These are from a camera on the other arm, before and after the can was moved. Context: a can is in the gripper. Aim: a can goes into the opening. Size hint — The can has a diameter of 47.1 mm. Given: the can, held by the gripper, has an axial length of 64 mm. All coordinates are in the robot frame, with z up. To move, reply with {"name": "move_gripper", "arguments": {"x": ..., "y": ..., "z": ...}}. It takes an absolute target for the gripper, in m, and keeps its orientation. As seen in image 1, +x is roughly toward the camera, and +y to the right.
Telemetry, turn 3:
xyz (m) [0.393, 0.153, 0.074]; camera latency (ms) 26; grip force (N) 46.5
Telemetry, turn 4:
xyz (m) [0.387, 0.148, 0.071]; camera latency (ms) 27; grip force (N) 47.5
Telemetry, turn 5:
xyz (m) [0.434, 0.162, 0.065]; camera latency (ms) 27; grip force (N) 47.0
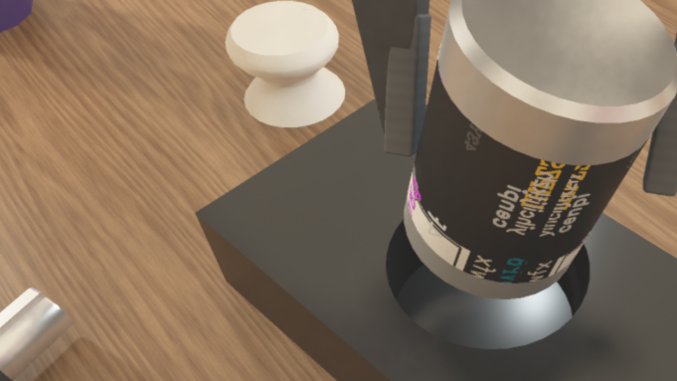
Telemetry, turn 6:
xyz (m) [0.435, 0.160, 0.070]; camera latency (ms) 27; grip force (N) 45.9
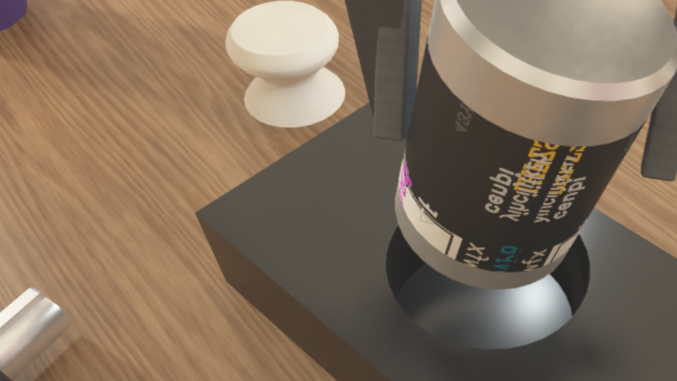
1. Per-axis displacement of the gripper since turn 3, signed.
[0.042, 0.007, -0.004]
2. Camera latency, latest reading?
27 ms
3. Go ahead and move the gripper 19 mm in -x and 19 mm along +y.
{"name": "move_gripper", "arguments": {"x": 0.416, "y": 0.179, "z": 0.070}}
